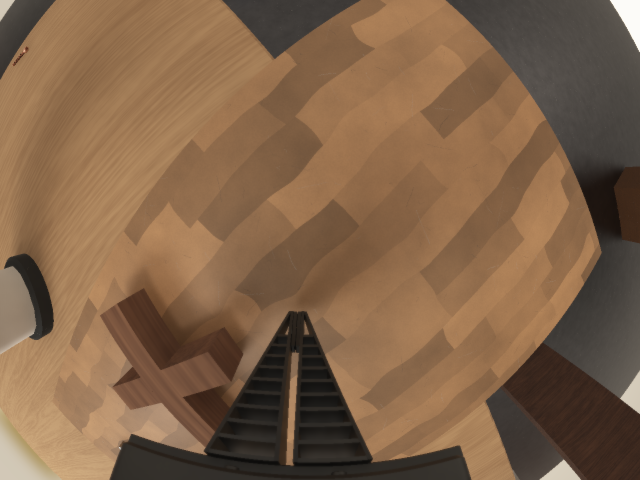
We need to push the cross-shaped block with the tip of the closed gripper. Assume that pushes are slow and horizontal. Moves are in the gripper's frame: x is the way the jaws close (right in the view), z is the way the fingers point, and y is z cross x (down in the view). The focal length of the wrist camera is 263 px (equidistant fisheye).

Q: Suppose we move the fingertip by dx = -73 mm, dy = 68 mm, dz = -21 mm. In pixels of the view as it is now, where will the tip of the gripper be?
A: (203, 393)

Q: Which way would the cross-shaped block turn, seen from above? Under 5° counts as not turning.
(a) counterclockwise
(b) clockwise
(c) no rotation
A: b
